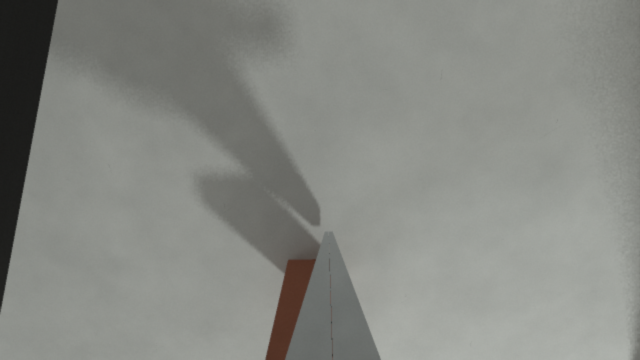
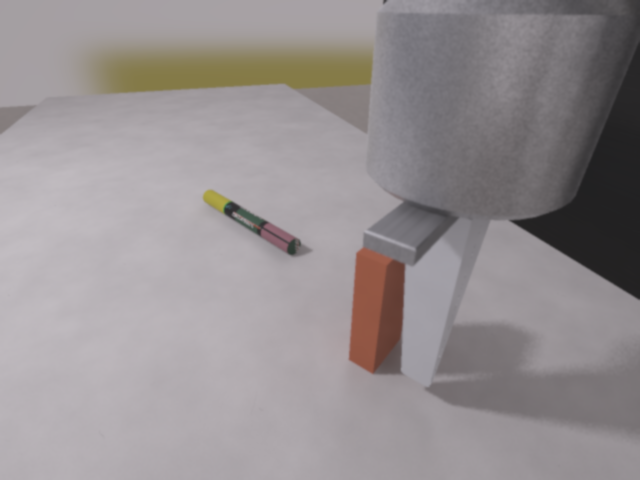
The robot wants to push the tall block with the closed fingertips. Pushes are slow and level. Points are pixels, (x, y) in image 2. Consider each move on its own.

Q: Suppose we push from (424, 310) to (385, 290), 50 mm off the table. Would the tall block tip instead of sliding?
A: Yes

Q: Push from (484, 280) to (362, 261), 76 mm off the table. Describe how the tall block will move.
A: It starts to tip over.
